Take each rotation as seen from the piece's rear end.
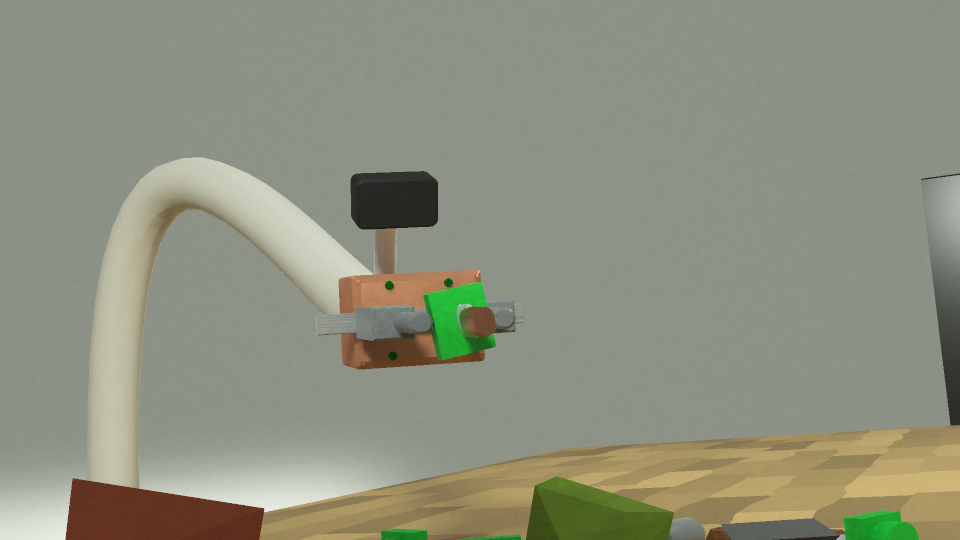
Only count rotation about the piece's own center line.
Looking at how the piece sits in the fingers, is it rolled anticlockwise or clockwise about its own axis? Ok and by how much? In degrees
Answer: clockwise, 10°
